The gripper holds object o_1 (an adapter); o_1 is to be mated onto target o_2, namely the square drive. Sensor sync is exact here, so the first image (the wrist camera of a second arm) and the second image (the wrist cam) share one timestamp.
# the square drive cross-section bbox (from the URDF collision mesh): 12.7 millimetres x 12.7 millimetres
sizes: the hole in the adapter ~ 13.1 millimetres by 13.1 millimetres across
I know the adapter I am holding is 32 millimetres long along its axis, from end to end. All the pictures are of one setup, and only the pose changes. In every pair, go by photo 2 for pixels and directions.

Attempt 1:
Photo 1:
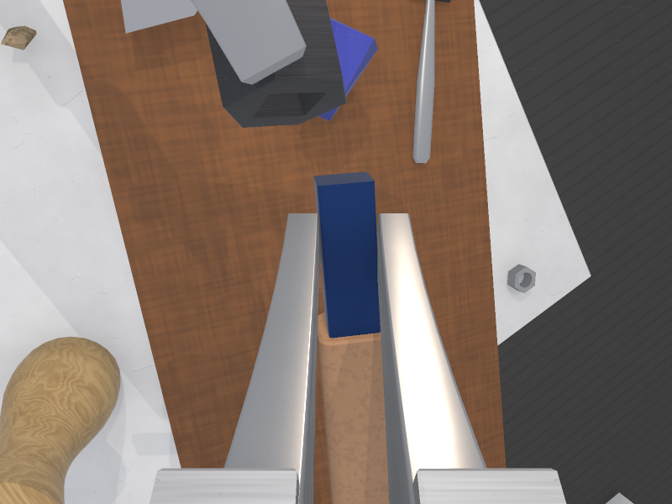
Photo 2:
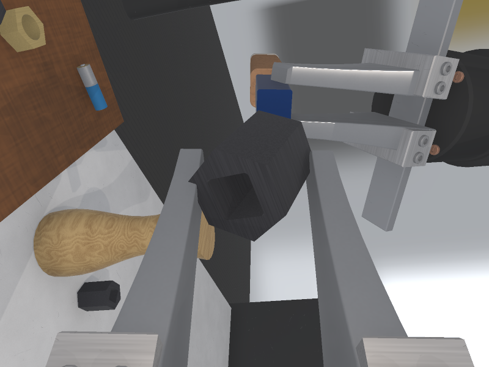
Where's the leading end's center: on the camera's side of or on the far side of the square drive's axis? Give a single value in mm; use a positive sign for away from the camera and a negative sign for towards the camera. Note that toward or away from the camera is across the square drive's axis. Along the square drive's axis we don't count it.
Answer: 10.3

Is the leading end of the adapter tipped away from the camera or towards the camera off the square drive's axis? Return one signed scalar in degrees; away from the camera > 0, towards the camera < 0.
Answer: -1
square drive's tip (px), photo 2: (274, 107)
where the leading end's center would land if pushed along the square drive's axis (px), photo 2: (271, 135)

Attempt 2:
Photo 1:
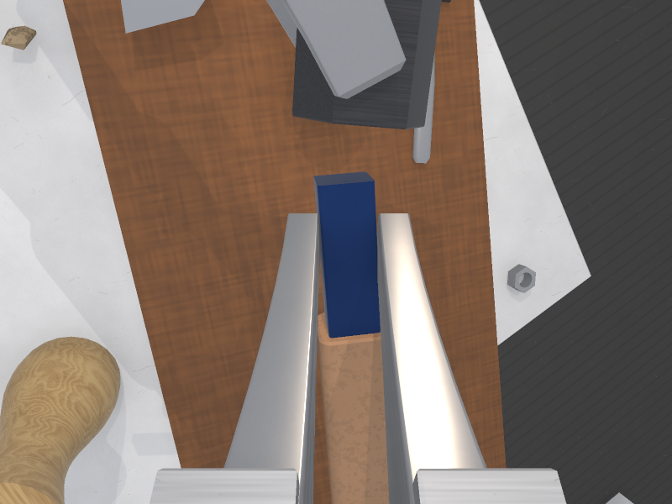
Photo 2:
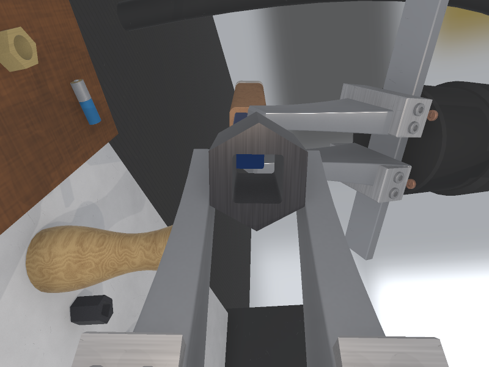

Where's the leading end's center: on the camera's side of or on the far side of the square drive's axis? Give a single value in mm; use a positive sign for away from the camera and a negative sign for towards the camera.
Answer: -4.0

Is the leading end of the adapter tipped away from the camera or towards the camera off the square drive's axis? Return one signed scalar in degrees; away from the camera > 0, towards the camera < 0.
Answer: 9
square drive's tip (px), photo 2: (247, 153)
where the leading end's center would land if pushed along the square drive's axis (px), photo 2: (255, 143)

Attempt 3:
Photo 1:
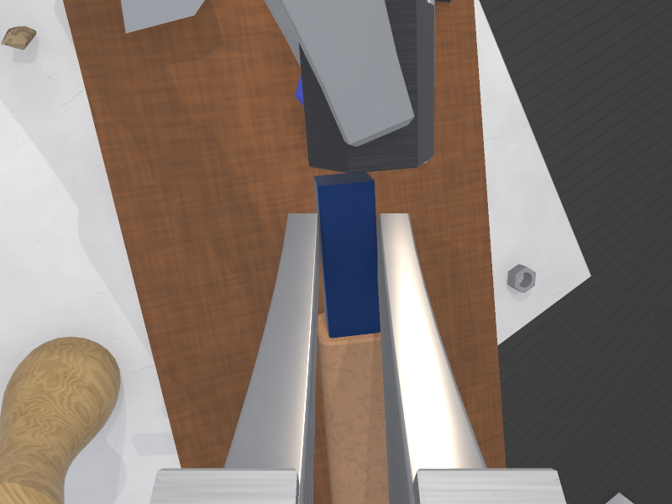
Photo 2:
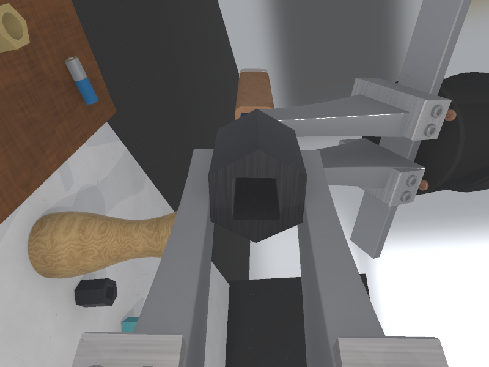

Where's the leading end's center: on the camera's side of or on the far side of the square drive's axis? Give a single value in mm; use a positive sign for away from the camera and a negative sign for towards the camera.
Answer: -7.0

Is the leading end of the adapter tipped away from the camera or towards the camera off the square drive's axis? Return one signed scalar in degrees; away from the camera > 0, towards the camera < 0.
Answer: 0
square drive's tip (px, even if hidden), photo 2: (255, 164)
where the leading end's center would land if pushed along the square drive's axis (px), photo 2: (255, 146)

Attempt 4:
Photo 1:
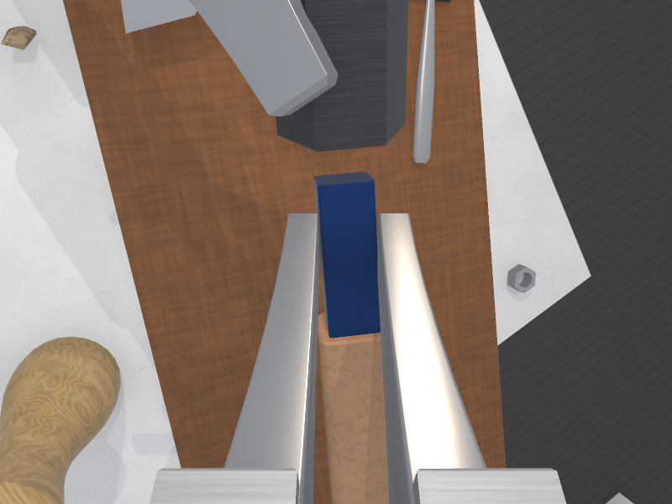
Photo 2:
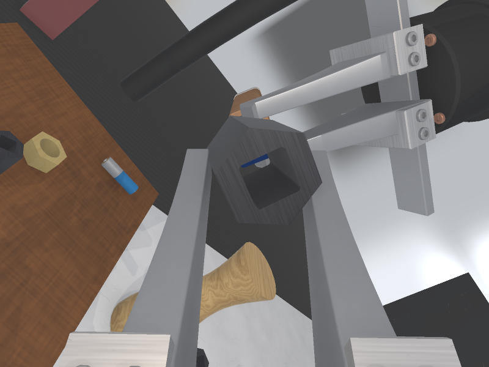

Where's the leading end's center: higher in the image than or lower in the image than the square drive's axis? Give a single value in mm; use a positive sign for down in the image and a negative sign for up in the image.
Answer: -0.1

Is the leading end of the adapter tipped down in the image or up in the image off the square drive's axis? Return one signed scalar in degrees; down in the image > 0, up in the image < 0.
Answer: 4
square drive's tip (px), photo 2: (251, 147)
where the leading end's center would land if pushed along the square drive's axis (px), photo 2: (246, 146)
